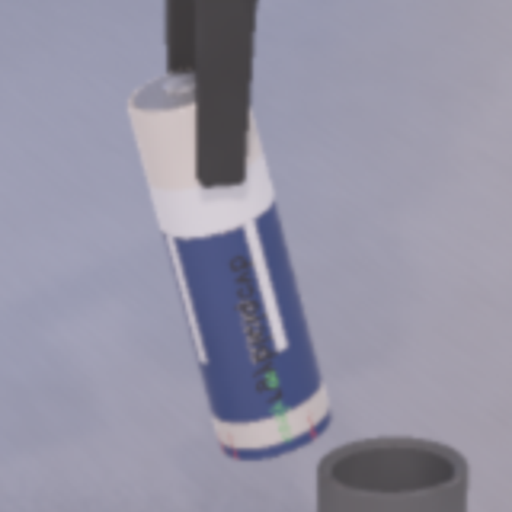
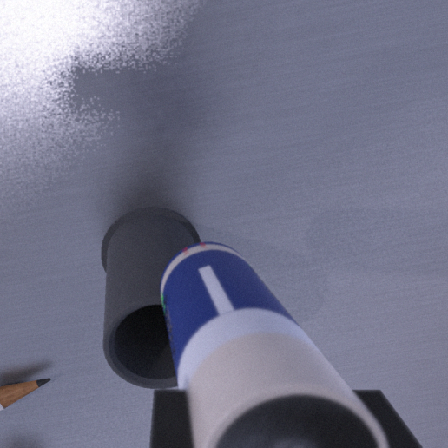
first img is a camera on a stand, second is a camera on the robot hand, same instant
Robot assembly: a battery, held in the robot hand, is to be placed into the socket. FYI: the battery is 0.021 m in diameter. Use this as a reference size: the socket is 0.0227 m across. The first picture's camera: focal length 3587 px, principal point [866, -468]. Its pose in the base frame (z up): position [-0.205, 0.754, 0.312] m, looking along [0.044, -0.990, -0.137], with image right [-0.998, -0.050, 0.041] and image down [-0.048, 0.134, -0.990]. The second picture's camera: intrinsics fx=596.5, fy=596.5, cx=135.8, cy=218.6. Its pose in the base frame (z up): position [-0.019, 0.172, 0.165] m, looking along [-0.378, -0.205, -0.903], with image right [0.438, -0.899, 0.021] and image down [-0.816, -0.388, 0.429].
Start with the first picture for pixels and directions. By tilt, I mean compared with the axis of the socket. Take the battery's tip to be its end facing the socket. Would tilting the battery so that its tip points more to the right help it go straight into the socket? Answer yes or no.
no
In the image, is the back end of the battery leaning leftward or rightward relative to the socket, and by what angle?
Leftward, 15°
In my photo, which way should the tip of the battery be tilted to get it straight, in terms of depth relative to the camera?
Toward the camera
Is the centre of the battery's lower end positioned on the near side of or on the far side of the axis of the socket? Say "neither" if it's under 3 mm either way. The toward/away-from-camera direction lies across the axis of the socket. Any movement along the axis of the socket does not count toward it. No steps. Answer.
Far side
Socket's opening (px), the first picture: [393, 465]
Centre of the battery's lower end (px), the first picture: [276, 432]
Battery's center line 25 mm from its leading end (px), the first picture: [244, 311]
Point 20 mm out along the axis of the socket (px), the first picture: [395, 361]
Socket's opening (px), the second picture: [159, 345]
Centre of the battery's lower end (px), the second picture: [207, 287]
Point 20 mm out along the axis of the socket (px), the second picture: [165, 404]
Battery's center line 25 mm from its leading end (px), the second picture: [225, 327]
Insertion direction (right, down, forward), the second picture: [-0.02, -0.43, 0.90]
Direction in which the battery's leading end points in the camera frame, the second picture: [-0.02, -0.18, 0.98]
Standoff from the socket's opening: 4.7 mm
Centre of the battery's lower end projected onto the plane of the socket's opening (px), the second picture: [204, 276]
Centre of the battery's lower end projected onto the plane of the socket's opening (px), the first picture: [276, 457]
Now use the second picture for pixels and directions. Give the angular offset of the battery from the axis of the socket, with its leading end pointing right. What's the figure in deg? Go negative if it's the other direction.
-2
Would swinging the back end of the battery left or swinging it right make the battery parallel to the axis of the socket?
Left
